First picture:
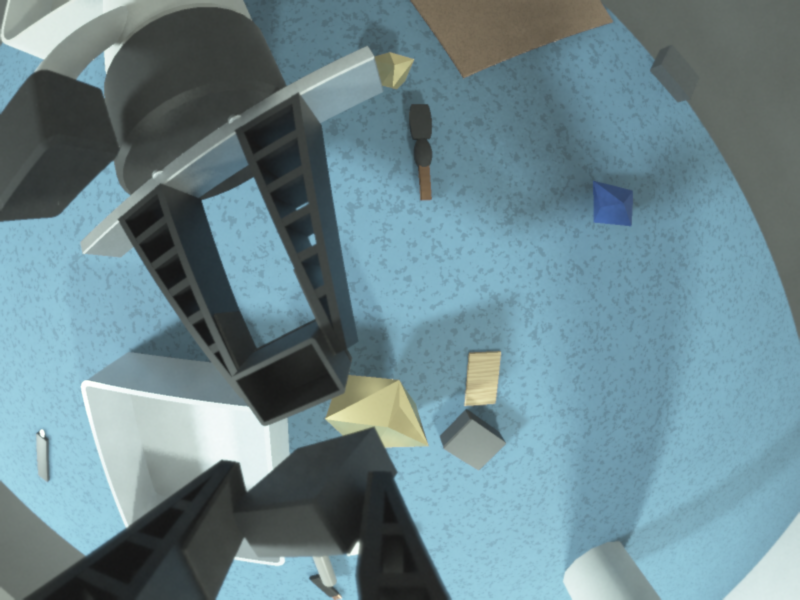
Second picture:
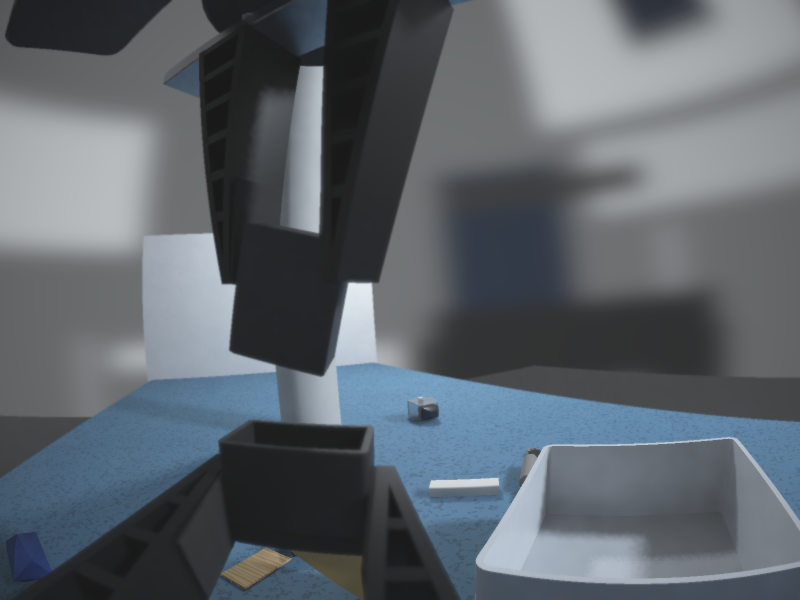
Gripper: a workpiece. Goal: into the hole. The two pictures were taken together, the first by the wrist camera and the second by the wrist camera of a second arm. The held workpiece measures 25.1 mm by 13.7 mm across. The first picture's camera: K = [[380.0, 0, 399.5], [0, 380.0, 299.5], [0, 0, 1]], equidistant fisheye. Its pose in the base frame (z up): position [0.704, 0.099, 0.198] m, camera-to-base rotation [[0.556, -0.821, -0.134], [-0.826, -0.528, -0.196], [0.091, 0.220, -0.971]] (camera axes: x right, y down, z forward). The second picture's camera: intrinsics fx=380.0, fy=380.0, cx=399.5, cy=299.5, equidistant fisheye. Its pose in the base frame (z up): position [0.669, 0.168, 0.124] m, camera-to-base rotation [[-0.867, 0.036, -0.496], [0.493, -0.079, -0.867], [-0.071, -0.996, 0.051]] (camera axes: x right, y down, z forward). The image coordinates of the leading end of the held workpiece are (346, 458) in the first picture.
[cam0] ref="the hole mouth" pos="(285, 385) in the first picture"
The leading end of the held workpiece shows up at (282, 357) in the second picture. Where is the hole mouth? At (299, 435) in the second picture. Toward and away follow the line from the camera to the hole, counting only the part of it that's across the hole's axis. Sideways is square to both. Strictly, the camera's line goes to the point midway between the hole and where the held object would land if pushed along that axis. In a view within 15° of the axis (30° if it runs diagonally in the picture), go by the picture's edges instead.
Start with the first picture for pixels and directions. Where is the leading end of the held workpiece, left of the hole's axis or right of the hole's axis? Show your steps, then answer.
Leading end at (346, 458), hole at (285, 385)
Gap along the axis ≈ 14.1 mm
Pushed straight in, it lands at (350, 429)
Its miss has a component of 75.5 px right
Scale that way ≈ 3.48 px/mm
Offset = 75.5 / 3.48 = 21.7 mm
Final answer: Right
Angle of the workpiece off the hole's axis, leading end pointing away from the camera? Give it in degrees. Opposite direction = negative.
1
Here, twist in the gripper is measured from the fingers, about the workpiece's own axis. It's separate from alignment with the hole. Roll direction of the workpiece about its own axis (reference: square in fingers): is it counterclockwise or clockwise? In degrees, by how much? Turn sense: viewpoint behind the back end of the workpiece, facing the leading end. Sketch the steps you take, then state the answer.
Across its leading end, its midline runs from (336, 439) to (356, 477)
Square in the fingers, that would run from (345, 439) to (347, 477)
So it's rolled about 25° counterclockwise
Final answer: Counterclockwise, 25°
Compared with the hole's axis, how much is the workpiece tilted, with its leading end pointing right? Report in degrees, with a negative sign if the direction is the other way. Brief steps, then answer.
Leading end at (346, 458)
30 mm back along its center line: (287, 526)
If it were straight, that would be at (333, 547)
The difference has a component of 49.2 px left
At about 5.03 px/mm, that's 49.2 / 5.03 = 9.8 mm
Its back end leans asin(9.8 / 30) = 19° that way, so its leading end points right
Final answer: 19
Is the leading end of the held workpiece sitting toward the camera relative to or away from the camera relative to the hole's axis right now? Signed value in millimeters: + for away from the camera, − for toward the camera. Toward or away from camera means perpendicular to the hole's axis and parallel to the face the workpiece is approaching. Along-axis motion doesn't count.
7.2
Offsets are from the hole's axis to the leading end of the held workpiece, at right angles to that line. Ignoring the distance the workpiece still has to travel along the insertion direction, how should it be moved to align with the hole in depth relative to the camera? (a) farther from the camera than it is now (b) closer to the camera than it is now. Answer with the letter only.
b
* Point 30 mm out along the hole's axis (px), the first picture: (253, 447)
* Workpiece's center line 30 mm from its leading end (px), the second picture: (301, 242)
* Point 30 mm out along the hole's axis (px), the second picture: (297, 289)
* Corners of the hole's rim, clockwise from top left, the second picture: (225, 440), (253, 421), (367, 427), (360, 450)
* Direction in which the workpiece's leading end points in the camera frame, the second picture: [-0.22, 0.96, 0.20]
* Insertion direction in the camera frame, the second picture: [0.00, 1.00, -0.05]
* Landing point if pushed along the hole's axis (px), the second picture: (284, 410)
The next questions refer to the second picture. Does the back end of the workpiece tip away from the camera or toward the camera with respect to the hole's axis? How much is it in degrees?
Toward, 17°
